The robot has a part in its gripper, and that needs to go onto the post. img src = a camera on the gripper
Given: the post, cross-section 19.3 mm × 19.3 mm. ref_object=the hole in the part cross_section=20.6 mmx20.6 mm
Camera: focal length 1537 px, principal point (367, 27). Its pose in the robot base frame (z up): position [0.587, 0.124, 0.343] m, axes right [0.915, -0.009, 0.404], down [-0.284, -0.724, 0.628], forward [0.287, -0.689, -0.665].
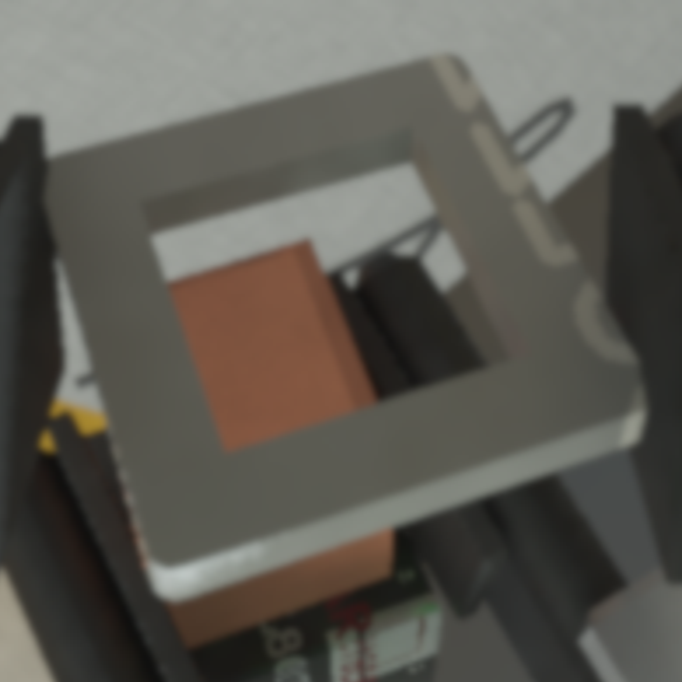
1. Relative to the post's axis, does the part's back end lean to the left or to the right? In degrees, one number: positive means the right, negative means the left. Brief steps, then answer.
Leading end at (327, 310)
10 mm back along its center line: (328, 221)
If it were straight, that would be at (325, 232)
The difference has a component of 4.1 px to the right
At about 15.52 px/mm, that's 4.1 / 15.52 = 0.3 mm
Its back end leans asin(0.3 / 10) = 2° that way, so its leading end points to the left
Final answer: 2
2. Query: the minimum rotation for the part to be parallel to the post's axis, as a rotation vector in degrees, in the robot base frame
[4, 0, 3]
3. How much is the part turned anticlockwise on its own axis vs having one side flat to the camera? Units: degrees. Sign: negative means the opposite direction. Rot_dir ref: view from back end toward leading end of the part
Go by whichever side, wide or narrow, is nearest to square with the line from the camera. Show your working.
Across its leading end, its midline runs from (93, 381) to (543, 244)
Square to the camera, that would run from (88, 311) to (565, 309)
So it's rolled about 20° anticlockwise
Final answer: 20
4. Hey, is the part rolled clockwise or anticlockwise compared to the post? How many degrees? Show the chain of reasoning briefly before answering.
Across its leading end, its midline runs from (93, 381) to (543, 244)
Matched to the post, that would run from (93, 379) to (544, 246)
So it's rolled about 1° anticlockwise
Final answer: Anticlockwise, 1°
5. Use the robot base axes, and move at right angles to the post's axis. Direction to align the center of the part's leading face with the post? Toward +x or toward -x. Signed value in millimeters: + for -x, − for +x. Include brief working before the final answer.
Move to the right ≈ -7.4 mm, along [0.96, 0.00, 0.30]
Move further from the camera ≈ 1.6 mm, along [0.29, 0.11, -0.95]
x: -7.4 × 0.96 + 1.6 × 0.29 = -6.6 mm
Final answer: 6.6
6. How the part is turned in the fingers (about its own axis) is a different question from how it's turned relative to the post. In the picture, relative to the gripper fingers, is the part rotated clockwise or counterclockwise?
It's rotated counterclockwise.
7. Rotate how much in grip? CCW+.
-20°
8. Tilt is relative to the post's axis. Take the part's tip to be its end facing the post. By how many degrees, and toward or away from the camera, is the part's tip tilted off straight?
5 degrees, toward the camera.
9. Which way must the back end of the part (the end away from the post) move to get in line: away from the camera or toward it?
Toward it
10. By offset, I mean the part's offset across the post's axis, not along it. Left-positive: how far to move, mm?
7.4 mm
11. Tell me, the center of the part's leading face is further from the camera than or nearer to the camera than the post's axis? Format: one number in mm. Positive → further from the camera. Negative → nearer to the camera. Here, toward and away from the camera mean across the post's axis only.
-1.6
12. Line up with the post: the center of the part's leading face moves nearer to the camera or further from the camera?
Further
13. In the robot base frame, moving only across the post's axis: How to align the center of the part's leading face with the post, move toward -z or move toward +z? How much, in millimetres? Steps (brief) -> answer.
Move to the right ≈ -7.4 mm, along [0.96, 0.00, 0.30]
Move further from the camera ≈ 1.6 mm, along [0.29, 0.11, -0.95]
z: -7.4 × 0.3 + 1.6 × -0.95 = -3.7 mm
Final answer: -z, 3.7 mm
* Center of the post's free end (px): (228, 364)
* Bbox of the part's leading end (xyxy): [40, 85, 652, 609]
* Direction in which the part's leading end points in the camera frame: [-0.02, 0.70, 0.71]
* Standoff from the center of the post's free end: 9.4 mm
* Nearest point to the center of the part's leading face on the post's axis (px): (219, 301)
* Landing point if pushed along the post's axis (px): (330, 373)
